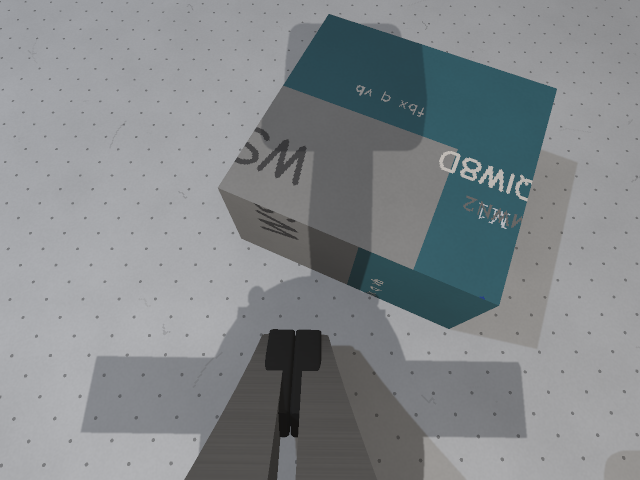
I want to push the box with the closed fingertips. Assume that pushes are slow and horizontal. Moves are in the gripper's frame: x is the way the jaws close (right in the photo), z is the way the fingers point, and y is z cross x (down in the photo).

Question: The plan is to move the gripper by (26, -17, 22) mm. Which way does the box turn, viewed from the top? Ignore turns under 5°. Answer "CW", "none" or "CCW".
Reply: CCW

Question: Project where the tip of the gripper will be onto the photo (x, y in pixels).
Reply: (380, 252)

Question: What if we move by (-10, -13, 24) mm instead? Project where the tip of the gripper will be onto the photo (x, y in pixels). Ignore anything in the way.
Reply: (269, 258)

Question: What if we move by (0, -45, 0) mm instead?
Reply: (293, 199)

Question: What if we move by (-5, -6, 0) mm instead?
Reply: (277, 326)

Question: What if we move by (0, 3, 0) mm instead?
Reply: (295, 348)

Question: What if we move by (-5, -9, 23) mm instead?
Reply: (284, 268)

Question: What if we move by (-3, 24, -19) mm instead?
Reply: (281, 452)
